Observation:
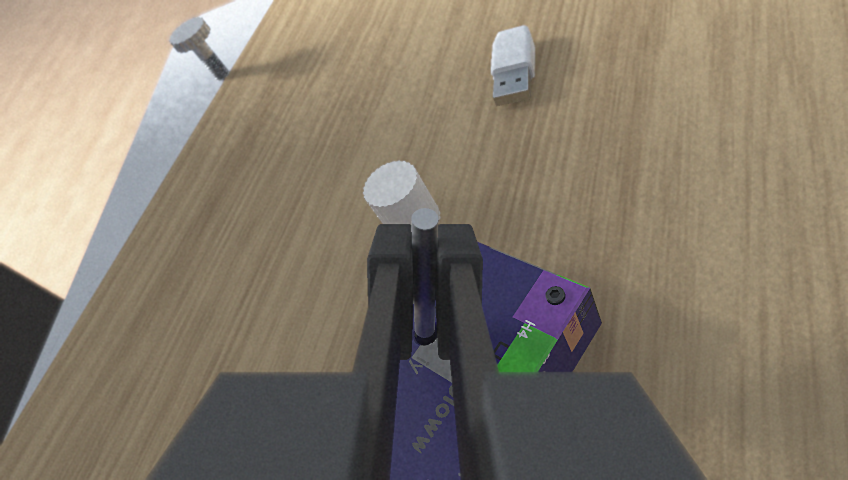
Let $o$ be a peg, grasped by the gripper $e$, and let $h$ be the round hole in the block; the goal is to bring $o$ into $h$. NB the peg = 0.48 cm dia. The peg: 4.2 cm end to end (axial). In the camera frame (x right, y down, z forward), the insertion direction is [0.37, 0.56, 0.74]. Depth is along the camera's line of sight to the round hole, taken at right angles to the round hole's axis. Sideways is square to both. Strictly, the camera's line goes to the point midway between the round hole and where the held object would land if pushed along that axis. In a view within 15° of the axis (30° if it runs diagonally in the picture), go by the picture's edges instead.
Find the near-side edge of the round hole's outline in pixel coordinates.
(433, 341)
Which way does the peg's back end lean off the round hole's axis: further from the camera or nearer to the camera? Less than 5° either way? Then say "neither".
nearer
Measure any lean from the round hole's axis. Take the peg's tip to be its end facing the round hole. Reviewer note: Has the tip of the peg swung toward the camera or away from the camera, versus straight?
The tip has swung 14° away from the camera.
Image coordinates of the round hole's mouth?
(426, 332)
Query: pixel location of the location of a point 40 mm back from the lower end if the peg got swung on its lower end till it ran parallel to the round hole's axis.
(344, 231)
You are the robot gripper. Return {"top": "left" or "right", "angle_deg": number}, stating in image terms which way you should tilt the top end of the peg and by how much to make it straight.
{"top": "left", "angle_deg": 17}
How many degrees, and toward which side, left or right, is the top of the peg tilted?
17 degrees, right
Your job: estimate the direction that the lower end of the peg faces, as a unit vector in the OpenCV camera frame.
[0.00, 0.59, 0.81]
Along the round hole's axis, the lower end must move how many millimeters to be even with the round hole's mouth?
2.0 mm
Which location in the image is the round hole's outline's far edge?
(419, 324)
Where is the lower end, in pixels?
(424, 328)
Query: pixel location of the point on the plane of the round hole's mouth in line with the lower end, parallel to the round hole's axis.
(427, 332)
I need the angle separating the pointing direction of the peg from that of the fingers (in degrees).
51°
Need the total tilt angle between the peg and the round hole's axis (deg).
22°
